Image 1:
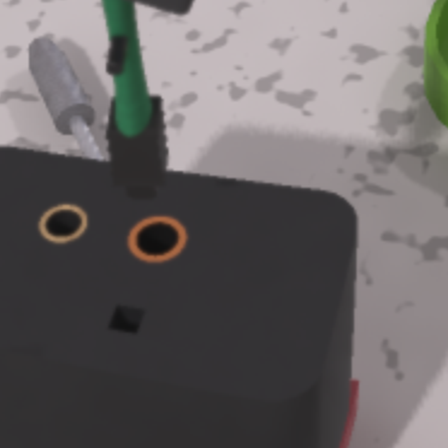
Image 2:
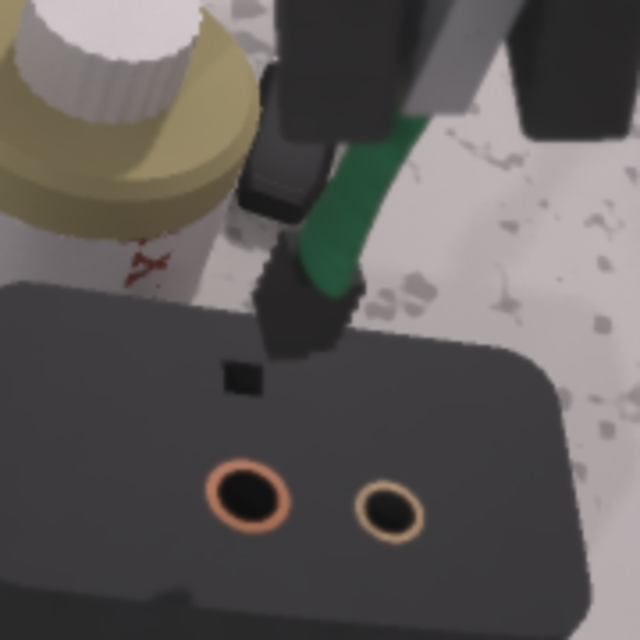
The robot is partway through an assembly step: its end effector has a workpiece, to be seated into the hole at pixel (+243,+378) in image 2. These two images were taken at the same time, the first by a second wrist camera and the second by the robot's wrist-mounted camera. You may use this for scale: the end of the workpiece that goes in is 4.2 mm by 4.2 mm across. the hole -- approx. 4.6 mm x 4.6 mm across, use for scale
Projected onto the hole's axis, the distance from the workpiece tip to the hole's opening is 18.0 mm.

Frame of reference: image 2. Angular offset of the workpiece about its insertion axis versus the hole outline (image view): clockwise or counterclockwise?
counterclockwise
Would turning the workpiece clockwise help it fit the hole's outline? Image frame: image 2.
Yes.
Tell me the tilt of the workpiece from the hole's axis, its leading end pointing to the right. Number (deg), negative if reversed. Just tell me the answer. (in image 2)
-1
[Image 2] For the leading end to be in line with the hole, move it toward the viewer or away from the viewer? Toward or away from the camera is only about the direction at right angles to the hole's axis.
away
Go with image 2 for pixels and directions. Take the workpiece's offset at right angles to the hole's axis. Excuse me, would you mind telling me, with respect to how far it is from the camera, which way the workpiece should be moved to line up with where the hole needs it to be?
Farther from the camera
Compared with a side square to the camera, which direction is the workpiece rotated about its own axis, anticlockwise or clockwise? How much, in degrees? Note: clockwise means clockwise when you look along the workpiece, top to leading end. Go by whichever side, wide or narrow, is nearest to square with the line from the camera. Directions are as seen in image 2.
Hard to tell from this view: somewhere between 17° anticlockwise and 46° anticlockwise. I'd look again from closer, or from another side.
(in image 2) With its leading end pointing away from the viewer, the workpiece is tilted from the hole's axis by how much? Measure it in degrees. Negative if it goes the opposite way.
+3
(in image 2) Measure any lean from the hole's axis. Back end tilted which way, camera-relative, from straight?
Toward the camera.
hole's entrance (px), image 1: (126, 319)
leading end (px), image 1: (144, 192)
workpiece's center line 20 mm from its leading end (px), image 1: (130, 88)
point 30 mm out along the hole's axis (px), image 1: (101, 189)
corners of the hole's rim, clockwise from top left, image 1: (117, 304), (145, 309), (136, 334), (107, 328)
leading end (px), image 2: (279, 350)
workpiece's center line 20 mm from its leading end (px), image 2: (338, 229)
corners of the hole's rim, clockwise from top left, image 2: (222, 359), (262, 365), (263, 397), (223, 392)
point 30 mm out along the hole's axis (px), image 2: (321, 199)
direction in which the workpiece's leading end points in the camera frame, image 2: [-0.24, 0.70, 0.67]
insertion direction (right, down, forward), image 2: [-0.24, 0.74, 0.63]
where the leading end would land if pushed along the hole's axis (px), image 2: (233, 451)
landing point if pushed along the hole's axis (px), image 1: (155, 268)
